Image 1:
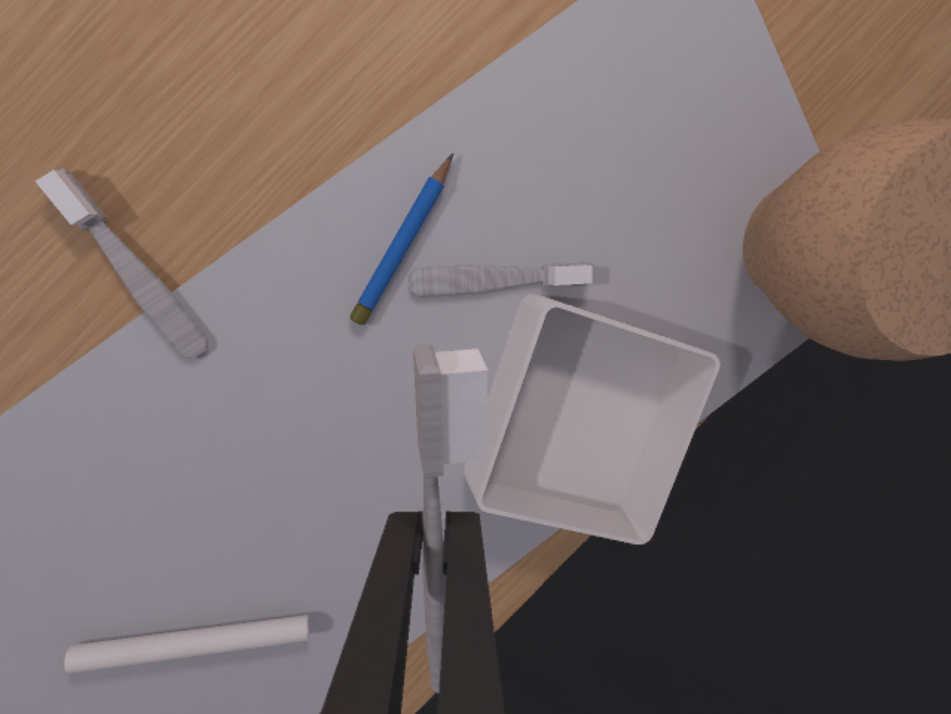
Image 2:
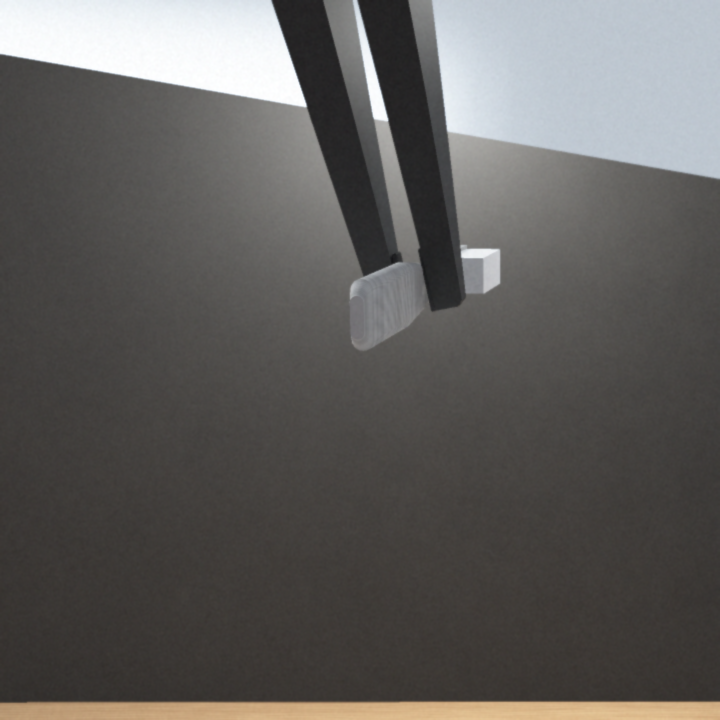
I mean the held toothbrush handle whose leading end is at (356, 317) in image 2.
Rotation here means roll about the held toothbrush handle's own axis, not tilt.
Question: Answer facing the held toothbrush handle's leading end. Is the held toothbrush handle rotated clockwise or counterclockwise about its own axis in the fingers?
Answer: Clockwise
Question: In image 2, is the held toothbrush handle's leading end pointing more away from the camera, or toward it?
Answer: Toward
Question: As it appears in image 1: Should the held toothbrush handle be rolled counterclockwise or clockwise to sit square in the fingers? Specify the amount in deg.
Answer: 11° clockwise
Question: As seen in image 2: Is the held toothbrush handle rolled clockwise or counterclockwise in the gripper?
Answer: Clockwise
